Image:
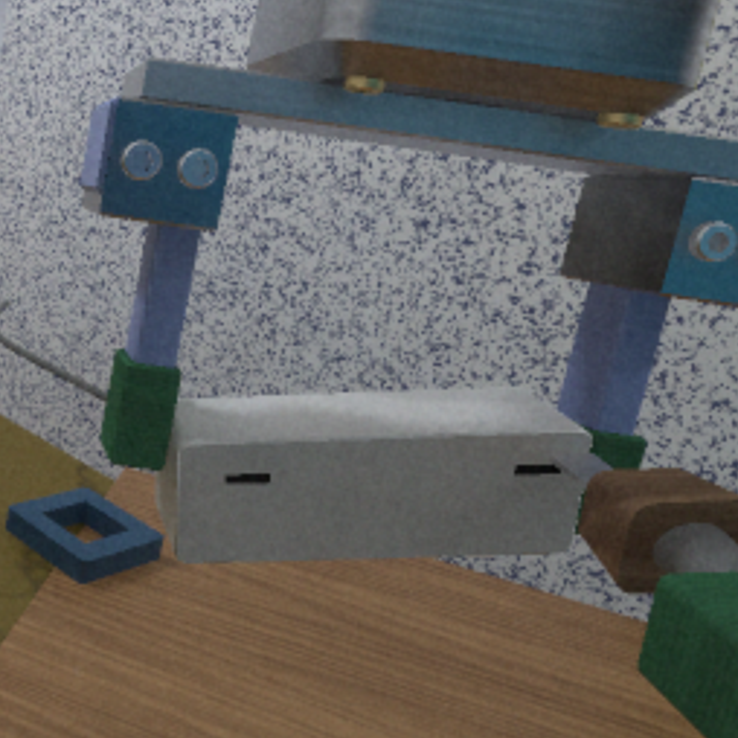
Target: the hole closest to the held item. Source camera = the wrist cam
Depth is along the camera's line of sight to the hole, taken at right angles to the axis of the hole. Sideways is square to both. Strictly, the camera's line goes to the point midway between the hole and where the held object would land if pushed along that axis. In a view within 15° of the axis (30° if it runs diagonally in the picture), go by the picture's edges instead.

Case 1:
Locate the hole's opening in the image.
(538, 469)
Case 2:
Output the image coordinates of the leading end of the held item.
(570, 456)
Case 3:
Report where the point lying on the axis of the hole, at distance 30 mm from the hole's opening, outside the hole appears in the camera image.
(690, 593)
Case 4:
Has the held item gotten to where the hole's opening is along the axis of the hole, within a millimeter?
Yes
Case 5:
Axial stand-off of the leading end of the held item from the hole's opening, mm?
0 mm
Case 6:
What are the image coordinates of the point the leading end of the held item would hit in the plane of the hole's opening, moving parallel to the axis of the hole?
(569, 456)
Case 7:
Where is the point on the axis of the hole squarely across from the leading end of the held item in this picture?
(538, 470)
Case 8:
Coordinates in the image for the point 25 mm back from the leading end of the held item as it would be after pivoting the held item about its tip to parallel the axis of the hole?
(700, 554)
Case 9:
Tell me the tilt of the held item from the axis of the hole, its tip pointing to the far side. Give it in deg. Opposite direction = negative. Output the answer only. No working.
-1
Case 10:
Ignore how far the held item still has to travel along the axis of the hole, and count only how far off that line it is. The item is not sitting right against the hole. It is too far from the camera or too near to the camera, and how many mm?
Too far from the camera, by 2 mm.
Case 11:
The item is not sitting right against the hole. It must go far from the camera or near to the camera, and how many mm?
Near to the camera, by 2 mm.
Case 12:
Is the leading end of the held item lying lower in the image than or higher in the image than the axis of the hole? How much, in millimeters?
Higher, 4 mm
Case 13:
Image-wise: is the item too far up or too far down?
Too far up
